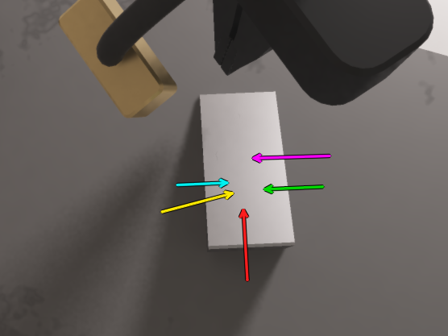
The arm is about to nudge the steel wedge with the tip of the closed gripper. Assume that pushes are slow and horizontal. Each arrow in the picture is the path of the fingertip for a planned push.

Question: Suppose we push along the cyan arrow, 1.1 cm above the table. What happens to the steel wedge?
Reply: It slides, and turns clockwise by about 10° (seen from above).
